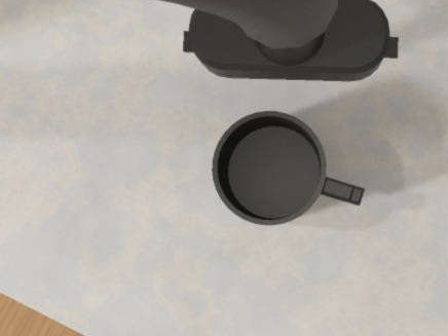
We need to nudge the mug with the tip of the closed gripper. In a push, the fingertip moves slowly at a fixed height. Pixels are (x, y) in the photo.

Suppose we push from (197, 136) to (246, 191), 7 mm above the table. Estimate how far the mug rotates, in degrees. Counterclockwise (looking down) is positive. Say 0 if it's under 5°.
34
